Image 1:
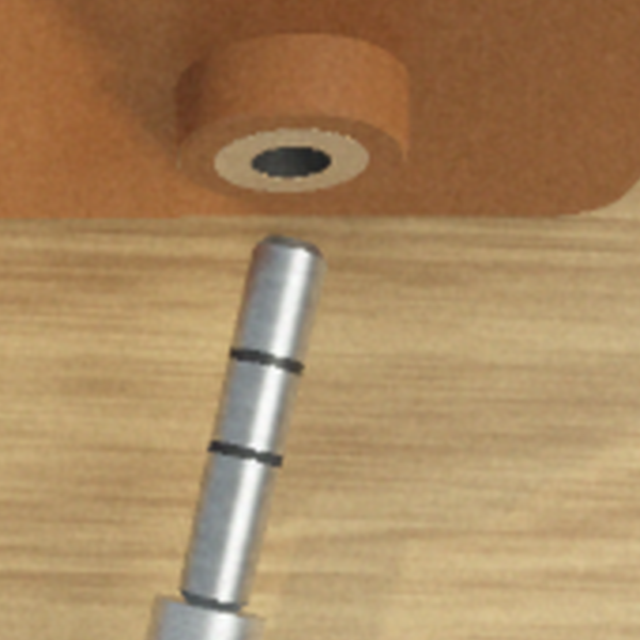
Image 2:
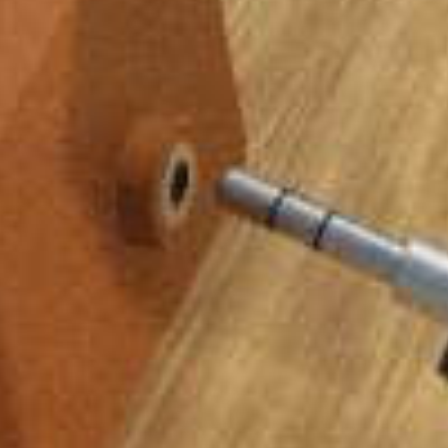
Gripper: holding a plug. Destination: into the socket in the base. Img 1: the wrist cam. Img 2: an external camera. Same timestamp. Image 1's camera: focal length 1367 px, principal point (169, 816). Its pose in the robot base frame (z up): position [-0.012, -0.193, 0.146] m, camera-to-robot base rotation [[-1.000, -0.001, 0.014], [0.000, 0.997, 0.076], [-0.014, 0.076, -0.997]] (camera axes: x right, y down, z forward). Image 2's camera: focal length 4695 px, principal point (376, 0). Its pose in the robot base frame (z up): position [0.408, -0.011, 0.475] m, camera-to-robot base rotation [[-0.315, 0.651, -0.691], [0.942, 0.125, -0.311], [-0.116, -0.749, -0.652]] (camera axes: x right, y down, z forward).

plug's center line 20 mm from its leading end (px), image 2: (346, 240)
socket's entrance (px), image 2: (179, 185)
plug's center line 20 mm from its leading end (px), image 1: (237, 490)
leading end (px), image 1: (292, 243)
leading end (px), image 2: (224, 184)
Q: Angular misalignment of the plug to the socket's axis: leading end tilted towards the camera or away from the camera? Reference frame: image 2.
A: away
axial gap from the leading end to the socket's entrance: 6.9 mm
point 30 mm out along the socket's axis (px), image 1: (288, 533)
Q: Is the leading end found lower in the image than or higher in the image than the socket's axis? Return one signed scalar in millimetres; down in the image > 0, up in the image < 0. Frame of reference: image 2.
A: -1.0
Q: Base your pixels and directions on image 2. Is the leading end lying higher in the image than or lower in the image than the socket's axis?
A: higher
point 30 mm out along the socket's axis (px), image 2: (381, 214)
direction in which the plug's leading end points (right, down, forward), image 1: [0.22, -0.95, -0.22]
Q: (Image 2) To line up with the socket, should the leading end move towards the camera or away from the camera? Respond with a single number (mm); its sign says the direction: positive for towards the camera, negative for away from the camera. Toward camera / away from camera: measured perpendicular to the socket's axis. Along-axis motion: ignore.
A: -0.9
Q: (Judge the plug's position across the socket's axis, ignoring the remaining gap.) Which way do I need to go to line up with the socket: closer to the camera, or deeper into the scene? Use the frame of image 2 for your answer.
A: Deeper into the scene.
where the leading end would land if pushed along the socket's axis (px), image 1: (293, 155)
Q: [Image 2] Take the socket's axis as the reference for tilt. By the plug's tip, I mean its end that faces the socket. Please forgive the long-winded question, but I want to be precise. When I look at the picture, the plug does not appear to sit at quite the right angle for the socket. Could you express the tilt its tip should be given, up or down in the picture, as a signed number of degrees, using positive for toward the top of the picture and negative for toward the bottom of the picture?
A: -15°
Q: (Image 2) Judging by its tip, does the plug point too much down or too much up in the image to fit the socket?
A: up
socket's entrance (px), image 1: (291, 162)
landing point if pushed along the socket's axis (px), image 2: (178, 177)
